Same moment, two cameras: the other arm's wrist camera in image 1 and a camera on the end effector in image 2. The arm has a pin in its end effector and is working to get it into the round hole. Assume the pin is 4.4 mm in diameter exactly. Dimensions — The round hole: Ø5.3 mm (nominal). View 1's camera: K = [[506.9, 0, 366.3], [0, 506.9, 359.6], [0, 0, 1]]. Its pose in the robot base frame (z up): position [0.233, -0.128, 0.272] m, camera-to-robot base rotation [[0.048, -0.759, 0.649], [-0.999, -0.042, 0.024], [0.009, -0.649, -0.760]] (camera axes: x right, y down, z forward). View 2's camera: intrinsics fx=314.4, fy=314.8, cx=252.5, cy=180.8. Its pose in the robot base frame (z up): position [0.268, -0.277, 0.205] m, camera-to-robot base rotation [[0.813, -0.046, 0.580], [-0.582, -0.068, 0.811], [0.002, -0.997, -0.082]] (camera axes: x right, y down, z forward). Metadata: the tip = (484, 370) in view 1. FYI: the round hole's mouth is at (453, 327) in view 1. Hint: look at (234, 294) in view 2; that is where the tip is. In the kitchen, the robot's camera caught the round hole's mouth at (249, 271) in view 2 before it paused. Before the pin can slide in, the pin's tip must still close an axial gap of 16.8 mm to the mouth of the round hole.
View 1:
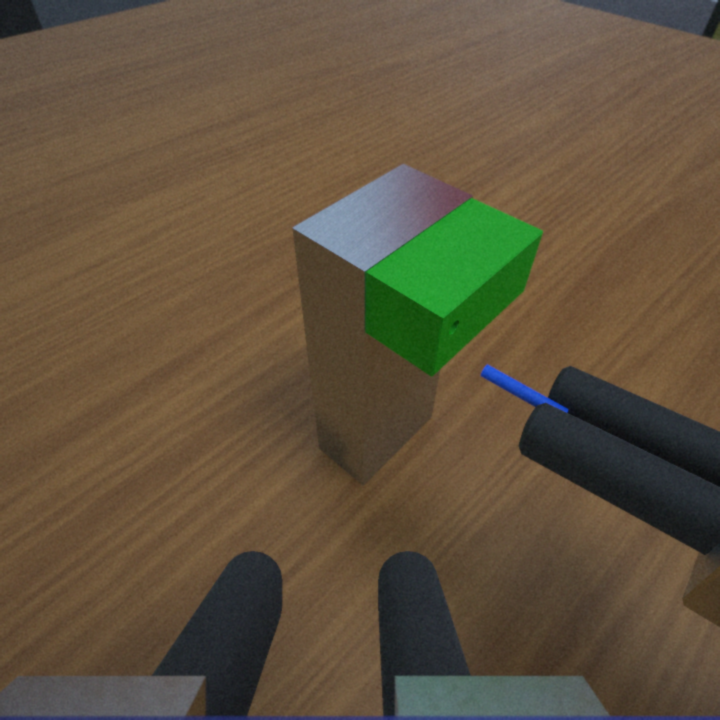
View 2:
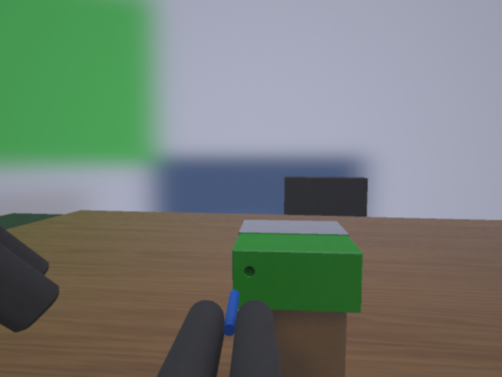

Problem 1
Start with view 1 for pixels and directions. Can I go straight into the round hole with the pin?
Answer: No. Swing the pin's rear end 3° down in the image and 3° toward the camera, pivoting on its tip. Shift the pin 6.8 mm up in the image. Then slide it straight in.
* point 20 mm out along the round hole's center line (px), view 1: (504, 357)
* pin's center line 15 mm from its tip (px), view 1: (525, 393)
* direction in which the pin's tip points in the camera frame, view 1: [-0.78, -0.48, 0.40]
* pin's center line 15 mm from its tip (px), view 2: (231, 311)
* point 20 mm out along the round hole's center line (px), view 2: (245, 288)
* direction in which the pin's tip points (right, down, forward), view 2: [0.01, -0.08, 1.00]
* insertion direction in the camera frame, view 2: [0.07, -0.08, 0.99]
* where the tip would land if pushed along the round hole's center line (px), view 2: (238, 279)
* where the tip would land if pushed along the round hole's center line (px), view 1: (443, 344)

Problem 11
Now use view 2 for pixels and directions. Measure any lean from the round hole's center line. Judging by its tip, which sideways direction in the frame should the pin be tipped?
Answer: Right

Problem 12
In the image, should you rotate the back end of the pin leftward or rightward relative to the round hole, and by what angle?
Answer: Leftward, 4°
